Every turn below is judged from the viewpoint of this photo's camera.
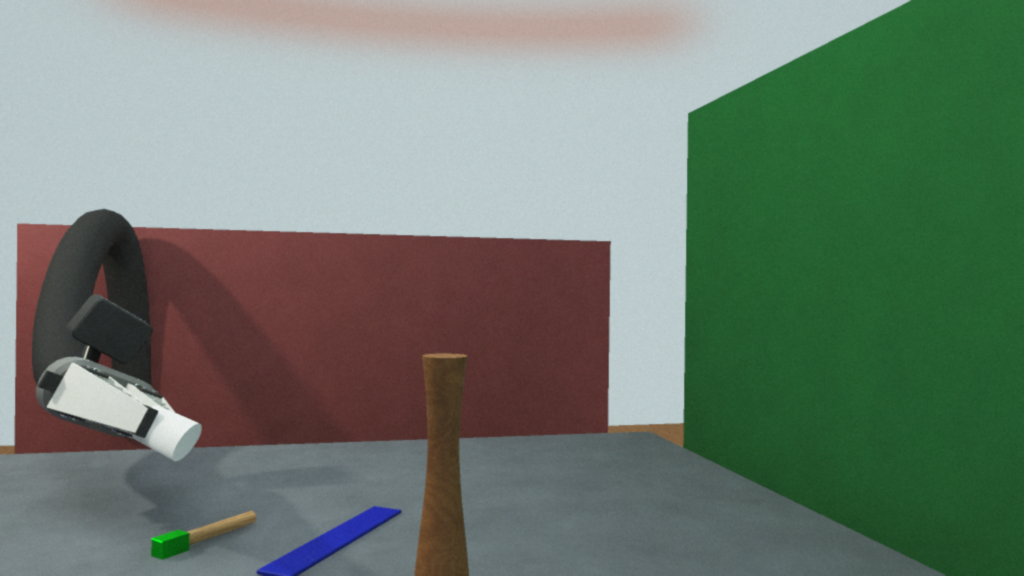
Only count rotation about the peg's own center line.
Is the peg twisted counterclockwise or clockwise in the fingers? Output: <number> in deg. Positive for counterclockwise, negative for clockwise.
-10

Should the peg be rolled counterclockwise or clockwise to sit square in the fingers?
counterclockwise
